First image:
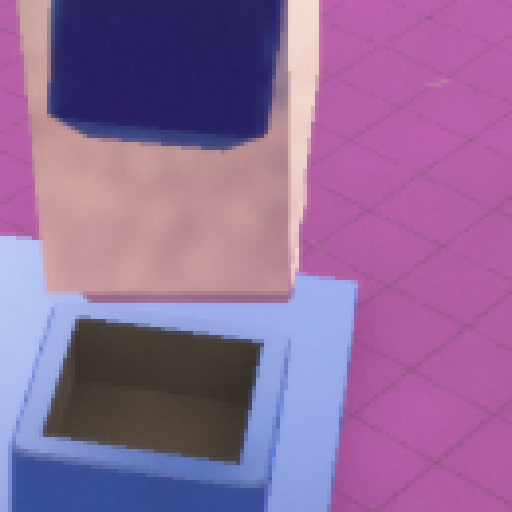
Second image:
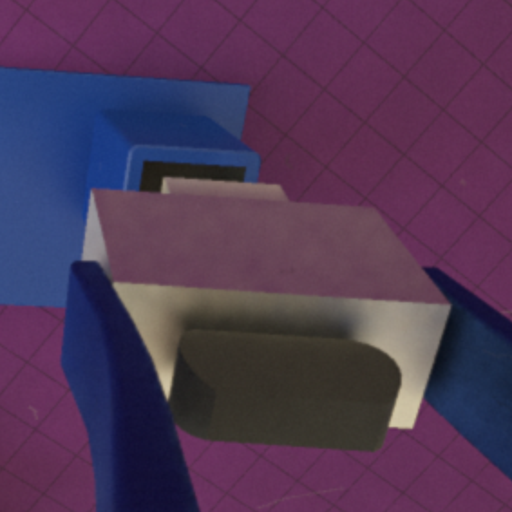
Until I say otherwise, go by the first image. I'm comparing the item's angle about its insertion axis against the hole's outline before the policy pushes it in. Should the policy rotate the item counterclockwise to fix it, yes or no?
No.
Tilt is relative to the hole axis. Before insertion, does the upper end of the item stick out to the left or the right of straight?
left
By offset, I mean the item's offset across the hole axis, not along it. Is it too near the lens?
No
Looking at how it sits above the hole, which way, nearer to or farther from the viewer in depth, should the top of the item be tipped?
Toward the viewer
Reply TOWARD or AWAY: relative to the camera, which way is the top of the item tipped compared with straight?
AWAY
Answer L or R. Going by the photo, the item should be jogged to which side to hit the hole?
L
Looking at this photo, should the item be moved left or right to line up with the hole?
It should be moved left.
